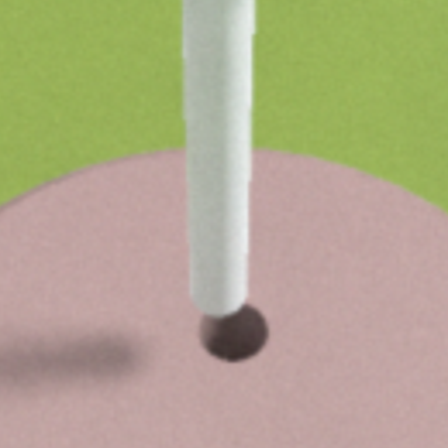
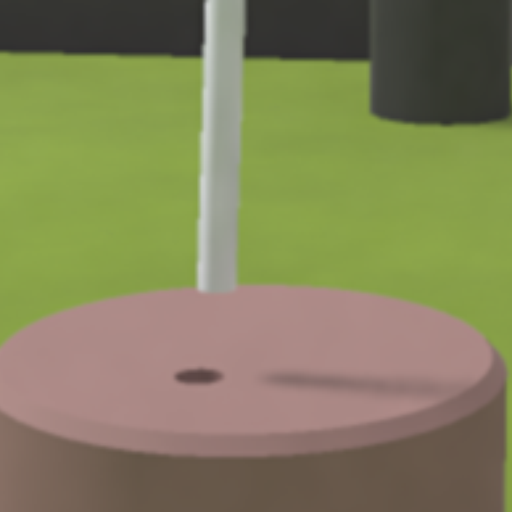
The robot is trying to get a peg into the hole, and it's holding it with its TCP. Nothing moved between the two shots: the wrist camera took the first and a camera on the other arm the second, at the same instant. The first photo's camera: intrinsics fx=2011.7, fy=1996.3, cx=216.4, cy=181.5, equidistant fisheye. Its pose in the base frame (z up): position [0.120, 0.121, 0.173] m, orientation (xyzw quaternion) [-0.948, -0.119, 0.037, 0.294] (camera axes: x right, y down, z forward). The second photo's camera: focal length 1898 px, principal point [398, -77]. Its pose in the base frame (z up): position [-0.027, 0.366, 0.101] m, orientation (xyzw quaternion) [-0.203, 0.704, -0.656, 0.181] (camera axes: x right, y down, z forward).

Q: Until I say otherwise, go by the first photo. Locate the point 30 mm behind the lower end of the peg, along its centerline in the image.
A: [217, 70]

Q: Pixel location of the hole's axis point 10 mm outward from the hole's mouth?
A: [234, 265]

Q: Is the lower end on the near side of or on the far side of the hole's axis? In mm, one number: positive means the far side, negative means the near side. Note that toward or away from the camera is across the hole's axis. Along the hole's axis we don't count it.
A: -2.0

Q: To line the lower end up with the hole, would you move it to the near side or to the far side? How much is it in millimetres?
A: Far side, 2.0 mm

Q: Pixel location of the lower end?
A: [218, 291]

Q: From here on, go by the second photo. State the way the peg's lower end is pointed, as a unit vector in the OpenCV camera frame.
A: [-0.03, 1.00, 0.01]

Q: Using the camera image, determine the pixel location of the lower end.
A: [216, 288]

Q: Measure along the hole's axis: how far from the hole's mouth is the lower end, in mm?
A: 9.6 mm

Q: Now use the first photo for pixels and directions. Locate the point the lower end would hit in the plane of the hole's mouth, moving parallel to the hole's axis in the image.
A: [218, 353]

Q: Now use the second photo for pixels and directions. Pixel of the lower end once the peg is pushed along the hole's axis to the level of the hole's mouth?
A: [216, 372]

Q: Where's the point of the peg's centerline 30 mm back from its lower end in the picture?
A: [224, 22]

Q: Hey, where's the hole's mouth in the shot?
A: [199, 376]

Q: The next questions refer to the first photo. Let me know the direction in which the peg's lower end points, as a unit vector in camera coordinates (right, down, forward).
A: [0.00, 0.51, 0.86]

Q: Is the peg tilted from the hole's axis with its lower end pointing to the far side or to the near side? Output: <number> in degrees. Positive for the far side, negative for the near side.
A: 3.8

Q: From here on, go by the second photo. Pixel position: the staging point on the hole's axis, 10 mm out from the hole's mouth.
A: [199, 288]

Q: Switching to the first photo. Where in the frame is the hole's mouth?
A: [233, 331]

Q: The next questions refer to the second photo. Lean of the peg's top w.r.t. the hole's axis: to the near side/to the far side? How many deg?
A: Far side, 3.4°

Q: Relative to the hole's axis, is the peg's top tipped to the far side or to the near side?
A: Far side
